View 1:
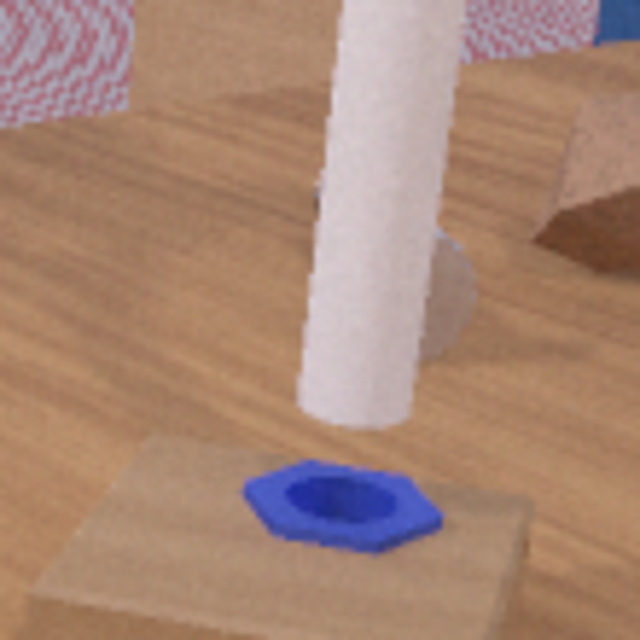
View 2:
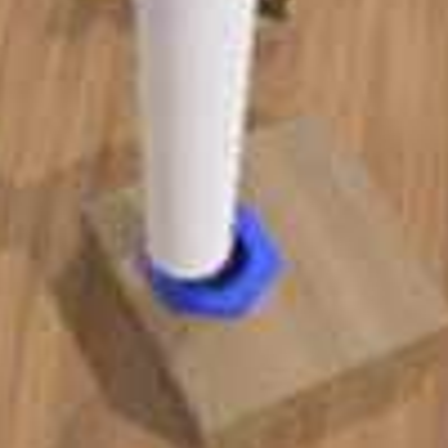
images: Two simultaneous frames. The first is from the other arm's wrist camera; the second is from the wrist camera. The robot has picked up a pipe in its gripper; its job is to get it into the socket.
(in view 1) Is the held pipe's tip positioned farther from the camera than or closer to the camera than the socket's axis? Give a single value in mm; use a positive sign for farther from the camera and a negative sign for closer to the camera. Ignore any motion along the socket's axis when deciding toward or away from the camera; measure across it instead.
5
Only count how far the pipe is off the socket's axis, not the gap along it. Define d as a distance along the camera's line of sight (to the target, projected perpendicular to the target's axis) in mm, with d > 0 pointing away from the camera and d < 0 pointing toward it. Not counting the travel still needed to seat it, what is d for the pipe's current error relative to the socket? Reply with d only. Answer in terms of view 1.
5
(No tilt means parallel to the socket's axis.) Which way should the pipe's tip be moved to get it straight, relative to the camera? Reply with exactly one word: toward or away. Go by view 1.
toward
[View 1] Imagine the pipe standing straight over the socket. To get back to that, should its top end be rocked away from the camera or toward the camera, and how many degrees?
Away from the camera, 2 degrees.
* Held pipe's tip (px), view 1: [354, 404]
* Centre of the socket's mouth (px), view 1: [342, 499]
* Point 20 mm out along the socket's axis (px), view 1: [361, 346]
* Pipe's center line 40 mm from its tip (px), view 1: [394, 85]
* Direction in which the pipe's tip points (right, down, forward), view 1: [-0.07, 0.88, 0.47]
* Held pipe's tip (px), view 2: [188, 242]
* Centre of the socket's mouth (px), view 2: [211, 256]
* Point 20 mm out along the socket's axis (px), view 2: [210, 204]
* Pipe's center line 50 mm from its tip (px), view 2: [192, 68]
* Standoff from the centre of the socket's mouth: 11 mm
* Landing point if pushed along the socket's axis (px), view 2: [189, 269]
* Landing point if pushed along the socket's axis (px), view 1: [344, 485]
